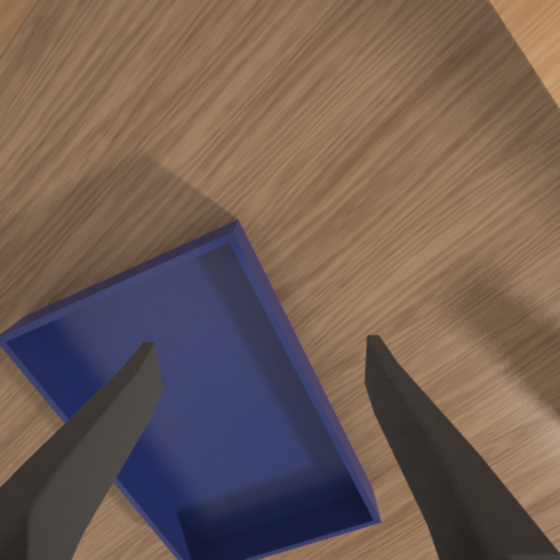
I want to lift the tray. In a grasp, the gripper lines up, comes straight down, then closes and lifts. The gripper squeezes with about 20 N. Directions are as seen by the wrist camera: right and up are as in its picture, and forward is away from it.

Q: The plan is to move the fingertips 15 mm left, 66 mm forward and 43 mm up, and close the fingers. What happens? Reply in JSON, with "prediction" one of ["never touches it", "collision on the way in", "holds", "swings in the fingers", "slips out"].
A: {"prediction": "collision on the way in"}
